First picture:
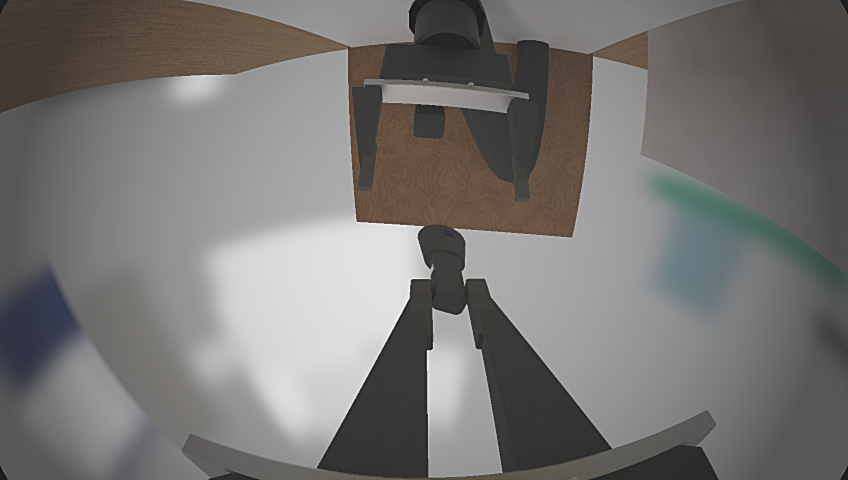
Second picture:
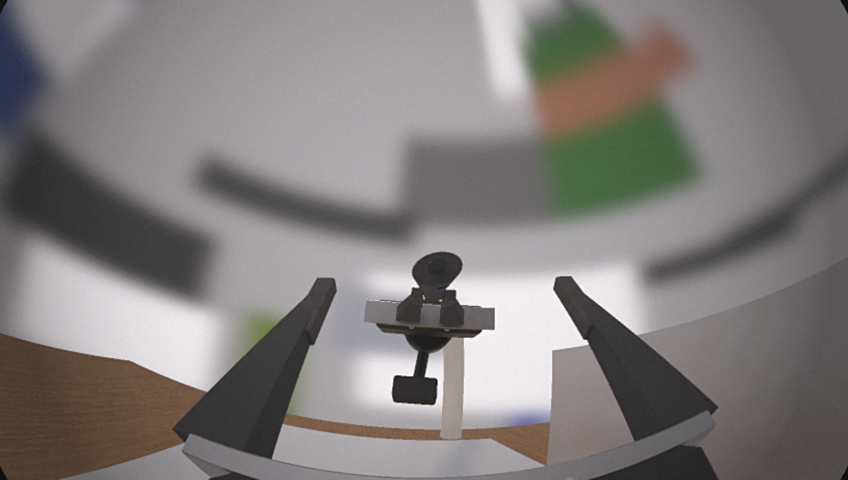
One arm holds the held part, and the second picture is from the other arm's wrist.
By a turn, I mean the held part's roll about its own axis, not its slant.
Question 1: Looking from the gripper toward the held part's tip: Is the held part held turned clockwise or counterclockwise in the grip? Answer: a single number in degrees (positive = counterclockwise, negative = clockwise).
-20

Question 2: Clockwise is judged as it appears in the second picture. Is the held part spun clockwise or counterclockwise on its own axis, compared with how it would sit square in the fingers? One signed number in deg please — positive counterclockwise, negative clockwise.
20

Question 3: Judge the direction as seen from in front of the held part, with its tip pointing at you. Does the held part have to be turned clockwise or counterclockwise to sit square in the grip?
clockwise

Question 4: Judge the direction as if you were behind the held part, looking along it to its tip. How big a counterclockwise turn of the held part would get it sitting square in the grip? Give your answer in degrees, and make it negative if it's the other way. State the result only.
20
